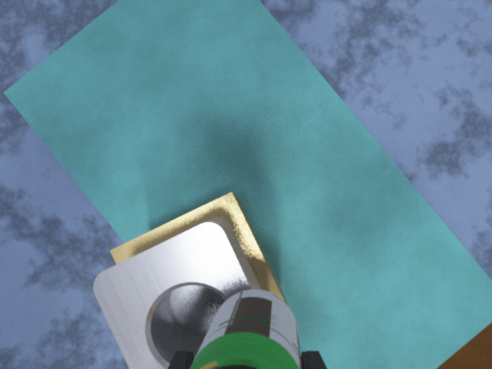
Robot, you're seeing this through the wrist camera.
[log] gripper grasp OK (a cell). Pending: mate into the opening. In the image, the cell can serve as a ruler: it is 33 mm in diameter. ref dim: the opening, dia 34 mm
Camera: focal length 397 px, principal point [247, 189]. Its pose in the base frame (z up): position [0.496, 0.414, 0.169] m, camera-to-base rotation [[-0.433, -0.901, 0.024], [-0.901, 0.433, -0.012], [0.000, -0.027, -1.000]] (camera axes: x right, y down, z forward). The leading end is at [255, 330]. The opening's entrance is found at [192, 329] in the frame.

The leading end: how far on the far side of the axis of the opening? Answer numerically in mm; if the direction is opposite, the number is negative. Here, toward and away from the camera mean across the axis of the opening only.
-5.1
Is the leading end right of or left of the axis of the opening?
right
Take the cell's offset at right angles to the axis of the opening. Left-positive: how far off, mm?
-24.6 mm
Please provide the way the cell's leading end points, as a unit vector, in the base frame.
[0.01, -0.10, -1.00]
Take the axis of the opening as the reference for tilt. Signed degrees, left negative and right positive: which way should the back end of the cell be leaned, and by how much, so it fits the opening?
+4°
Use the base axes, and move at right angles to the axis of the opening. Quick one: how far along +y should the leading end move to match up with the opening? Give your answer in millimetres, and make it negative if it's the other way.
22.8
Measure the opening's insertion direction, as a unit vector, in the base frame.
[0.00, 0.00, -1.00]
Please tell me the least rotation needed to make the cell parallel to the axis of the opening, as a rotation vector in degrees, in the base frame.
[5, 0, 0]
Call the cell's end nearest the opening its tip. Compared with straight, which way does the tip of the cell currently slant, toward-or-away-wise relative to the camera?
Toward the camera
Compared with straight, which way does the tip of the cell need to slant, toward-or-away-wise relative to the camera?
Away from the camera
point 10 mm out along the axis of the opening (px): [188, 337]
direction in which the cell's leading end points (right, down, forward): [0.08, -0.02, 1.00]
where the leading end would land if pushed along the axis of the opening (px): [255, 327]
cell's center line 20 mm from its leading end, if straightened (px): [256, 350]
